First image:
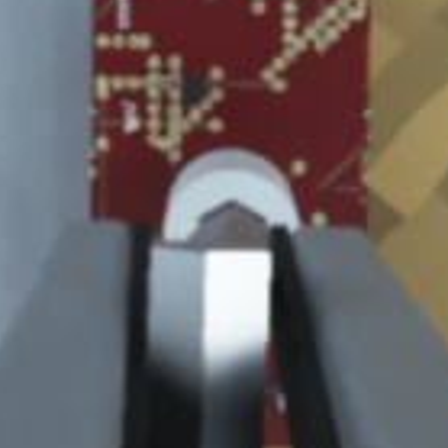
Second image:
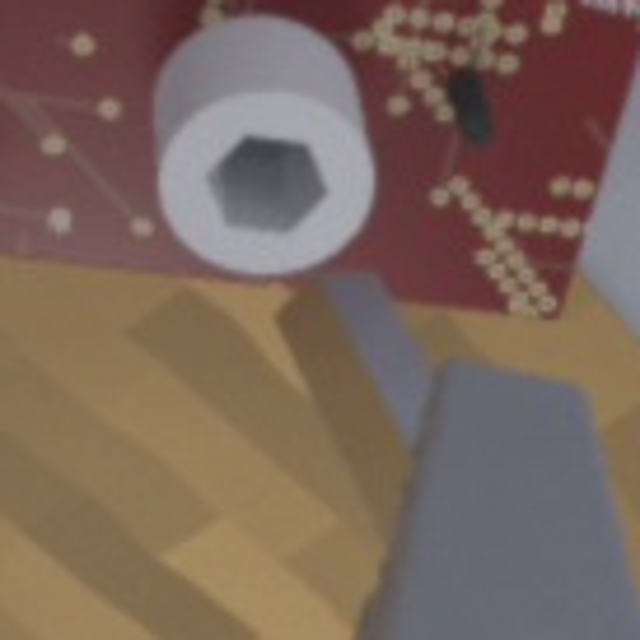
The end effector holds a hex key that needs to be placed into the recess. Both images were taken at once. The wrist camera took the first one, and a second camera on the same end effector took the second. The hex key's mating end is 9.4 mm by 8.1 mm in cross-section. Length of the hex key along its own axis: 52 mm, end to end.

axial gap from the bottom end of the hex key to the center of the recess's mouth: 16.9 mm
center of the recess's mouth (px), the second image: (267, 185)
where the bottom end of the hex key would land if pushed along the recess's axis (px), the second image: (311, 192)
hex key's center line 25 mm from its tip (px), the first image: (224, 276)
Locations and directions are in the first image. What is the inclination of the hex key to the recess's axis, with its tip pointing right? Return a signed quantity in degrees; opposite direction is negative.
2
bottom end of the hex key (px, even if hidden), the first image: (235, 248)
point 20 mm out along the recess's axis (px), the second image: (287, 332)
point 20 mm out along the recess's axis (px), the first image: (234, 289)
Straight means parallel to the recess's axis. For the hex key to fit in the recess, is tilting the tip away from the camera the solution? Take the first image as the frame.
No
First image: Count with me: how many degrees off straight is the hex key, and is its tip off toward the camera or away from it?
11 degrees, away from the camera.
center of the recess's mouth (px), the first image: (232, 237)
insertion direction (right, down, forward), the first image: [0.07, -0.05, 1.00]
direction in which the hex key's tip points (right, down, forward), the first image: [0.12, 0.14, 0.98]
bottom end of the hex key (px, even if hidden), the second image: (332, 314)
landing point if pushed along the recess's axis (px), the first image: (232, 209)
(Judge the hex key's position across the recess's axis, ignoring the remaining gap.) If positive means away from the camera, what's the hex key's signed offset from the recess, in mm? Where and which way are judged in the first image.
-3.5 mm
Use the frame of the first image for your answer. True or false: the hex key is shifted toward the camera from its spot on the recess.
True
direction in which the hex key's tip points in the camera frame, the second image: [-0.37, -0.62, 0.69]
